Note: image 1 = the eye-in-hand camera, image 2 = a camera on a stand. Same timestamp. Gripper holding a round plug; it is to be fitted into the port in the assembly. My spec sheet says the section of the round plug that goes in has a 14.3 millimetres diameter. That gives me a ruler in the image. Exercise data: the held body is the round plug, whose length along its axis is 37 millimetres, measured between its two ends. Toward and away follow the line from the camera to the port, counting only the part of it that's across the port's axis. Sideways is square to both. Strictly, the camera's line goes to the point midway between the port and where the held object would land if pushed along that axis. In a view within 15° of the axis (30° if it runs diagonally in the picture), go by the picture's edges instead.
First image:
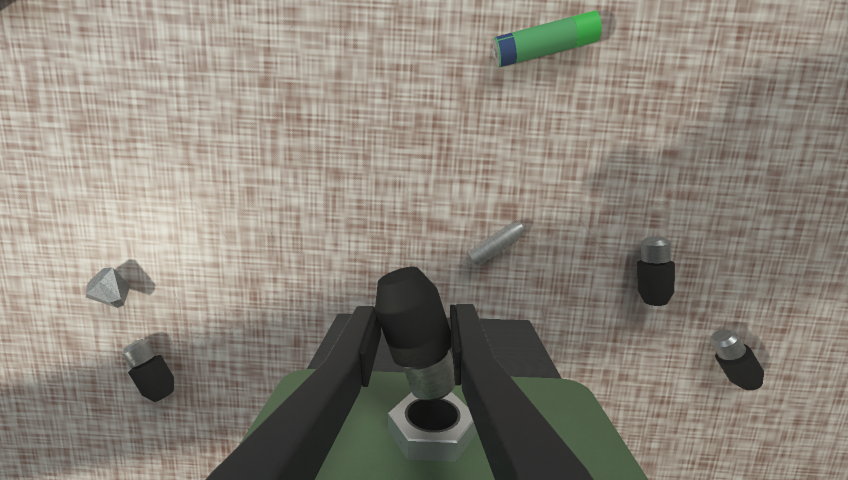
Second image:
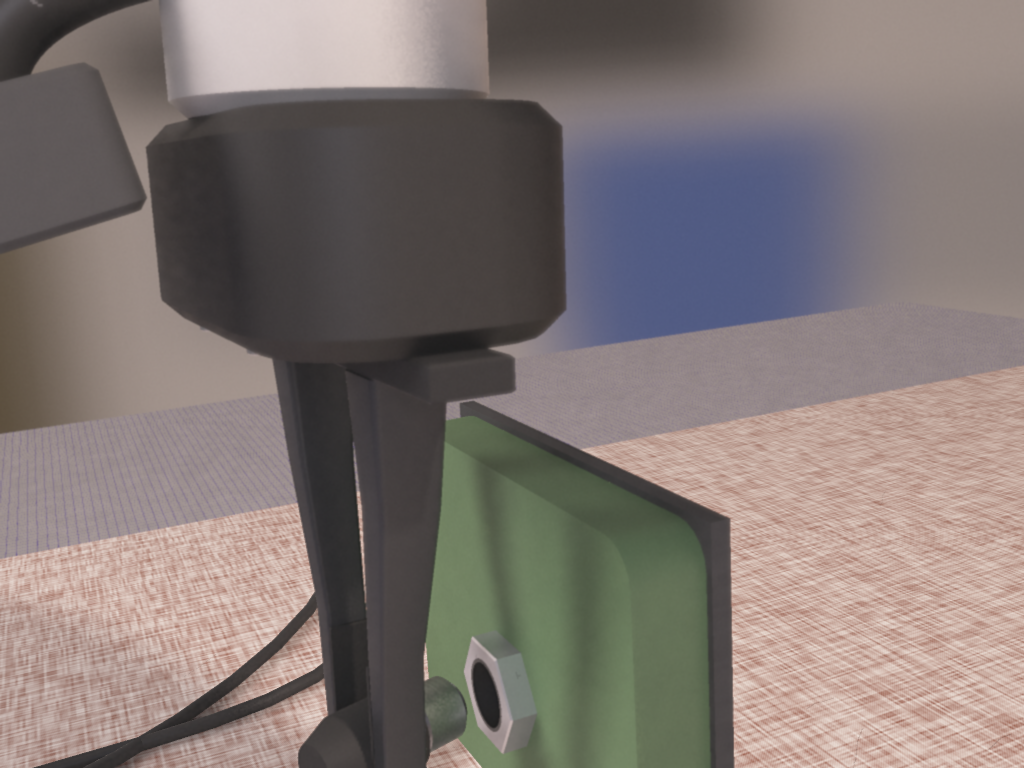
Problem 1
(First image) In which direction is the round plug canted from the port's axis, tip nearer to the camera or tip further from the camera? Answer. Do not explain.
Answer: Further

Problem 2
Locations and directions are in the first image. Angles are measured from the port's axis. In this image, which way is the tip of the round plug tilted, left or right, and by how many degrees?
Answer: Right, 19 degrees

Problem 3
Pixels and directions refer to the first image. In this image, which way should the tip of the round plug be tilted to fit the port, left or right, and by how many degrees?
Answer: Left, 19 degrees

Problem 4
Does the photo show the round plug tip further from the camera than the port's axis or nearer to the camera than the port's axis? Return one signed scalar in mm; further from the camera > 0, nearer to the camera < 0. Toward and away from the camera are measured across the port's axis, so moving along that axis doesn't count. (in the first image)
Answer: 0.3
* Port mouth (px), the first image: (432, 413)
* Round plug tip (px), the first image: (436, 389)
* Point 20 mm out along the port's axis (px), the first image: (435, 352)
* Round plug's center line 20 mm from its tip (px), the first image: (416, 329)
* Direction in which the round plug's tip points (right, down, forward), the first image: [0.29, 0.93, 0.23]
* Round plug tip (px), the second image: (452, 703)
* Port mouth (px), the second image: (486, 694)
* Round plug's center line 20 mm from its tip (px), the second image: (381, 739)
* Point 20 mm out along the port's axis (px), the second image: (402, 719)
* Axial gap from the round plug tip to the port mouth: 7.9 mm
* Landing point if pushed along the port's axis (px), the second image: (484, 694)
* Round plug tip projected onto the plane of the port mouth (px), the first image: (435, 413)
